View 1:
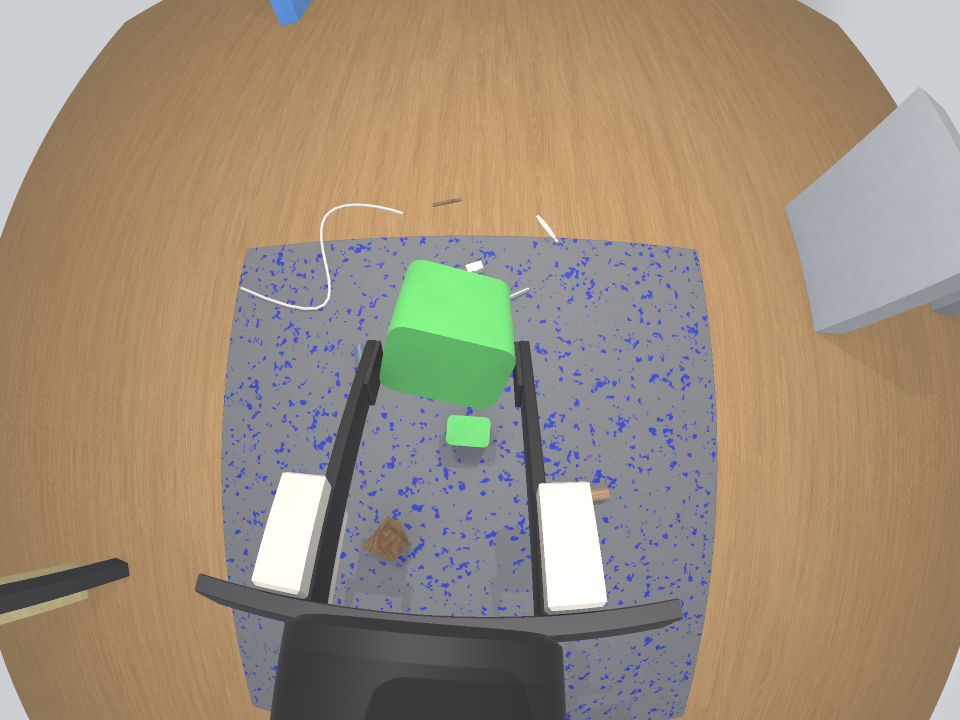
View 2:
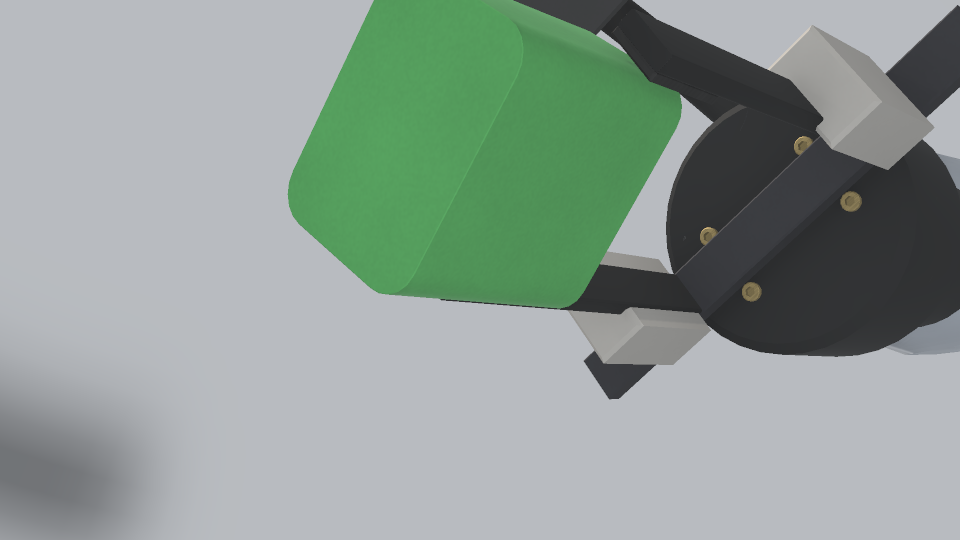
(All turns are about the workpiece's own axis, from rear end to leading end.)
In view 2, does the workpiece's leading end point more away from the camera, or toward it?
Toward
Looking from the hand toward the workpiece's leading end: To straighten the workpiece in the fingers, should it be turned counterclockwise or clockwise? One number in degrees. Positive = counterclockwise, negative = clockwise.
17
